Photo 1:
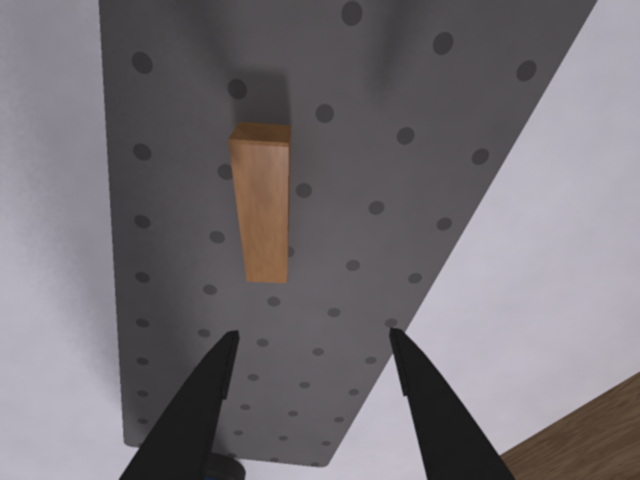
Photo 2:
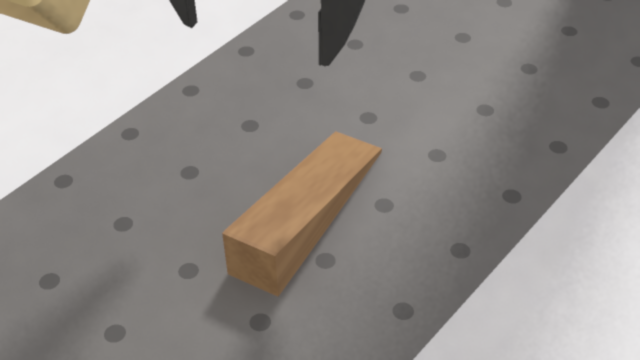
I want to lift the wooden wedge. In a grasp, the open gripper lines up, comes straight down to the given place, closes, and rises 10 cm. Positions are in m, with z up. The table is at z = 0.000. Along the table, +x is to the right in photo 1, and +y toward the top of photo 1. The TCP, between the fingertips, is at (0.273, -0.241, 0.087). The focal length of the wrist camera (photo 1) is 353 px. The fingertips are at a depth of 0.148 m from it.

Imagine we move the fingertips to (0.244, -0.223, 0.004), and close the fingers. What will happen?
It's held firmly, and lifts cleanly.
